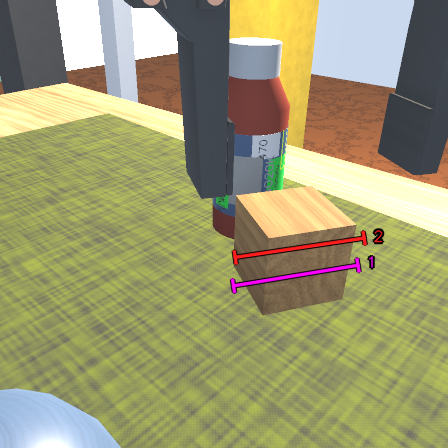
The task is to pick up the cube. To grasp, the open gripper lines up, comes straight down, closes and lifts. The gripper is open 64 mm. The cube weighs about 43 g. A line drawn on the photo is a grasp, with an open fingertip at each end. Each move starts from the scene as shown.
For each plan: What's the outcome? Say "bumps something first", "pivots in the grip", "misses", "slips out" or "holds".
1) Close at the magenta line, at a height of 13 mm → holds
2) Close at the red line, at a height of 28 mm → holds
